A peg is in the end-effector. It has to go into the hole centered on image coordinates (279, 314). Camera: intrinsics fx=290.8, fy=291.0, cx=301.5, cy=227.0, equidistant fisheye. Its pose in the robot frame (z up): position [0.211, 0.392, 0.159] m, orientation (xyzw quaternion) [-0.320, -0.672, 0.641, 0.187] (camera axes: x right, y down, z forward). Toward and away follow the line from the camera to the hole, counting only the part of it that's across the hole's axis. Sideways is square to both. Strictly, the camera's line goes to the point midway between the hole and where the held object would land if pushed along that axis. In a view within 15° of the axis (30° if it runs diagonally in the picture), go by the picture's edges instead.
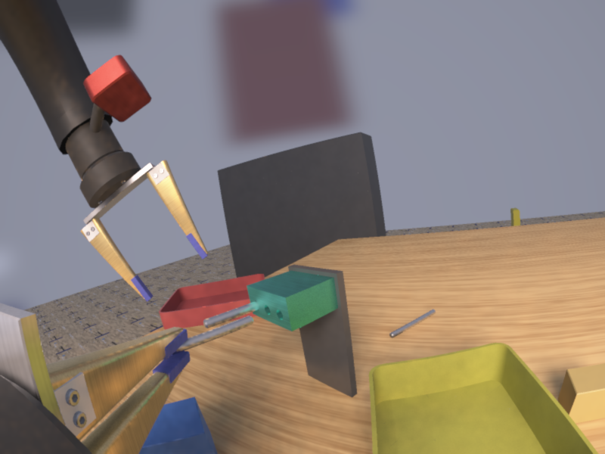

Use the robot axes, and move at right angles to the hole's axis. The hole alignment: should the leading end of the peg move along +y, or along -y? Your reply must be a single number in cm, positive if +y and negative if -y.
1.5
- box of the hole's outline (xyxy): [276, 309, 282, 319]
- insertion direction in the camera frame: [0.76, -0.19, 0.62]
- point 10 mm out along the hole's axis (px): (266, 320)
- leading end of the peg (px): (251, 319)
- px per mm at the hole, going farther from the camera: 0.8

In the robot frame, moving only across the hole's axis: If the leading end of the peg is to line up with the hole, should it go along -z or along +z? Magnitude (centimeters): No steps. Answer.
0.3 cm +z

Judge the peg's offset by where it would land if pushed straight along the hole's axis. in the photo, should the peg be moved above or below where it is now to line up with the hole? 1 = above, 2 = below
2
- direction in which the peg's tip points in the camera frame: [0.76, -0.19, 0.62]
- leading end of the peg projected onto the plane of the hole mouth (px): (267, 313)
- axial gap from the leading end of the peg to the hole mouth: 1.2 cm

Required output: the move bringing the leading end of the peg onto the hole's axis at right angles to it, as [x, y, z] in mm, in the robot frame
[0.9, 15.1, 2.6]

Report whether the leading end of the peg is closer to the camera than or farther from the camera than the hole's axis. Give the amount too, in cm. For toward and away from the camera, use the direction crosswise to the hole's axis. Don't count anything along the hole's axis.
1.5 cm farther

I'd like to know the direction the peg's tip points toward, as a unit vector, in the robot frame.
[-1.00, 0.06, 0.00]
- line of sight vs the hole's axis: 61.8 degrees

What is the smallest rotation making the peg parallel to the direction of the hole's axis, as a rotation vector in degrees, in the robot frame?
[0, 0, 0]
